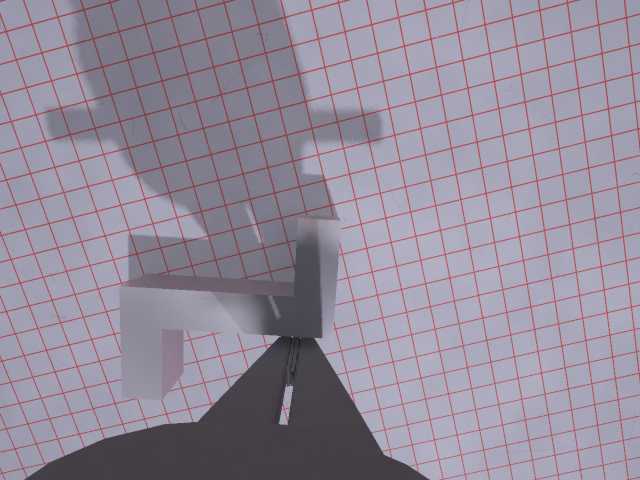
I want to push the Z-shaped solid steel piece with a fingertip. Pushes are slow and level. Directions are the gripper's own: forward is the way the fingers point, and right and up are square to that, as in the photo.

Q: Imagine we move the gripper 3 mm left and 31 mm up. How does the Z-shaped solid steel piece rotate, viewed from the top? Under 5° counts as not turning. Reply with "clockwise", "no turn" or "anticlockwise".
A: anticlockwise

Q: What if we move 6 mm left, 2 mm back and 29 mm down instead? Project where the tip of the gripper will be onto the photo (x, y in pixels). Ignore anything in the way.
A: (283, 406)

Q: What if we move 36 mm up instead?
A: (296, 261)

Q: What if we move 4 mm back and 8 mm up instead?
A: (295, 327)

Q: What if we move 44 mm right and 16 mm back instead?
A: (407, 361)
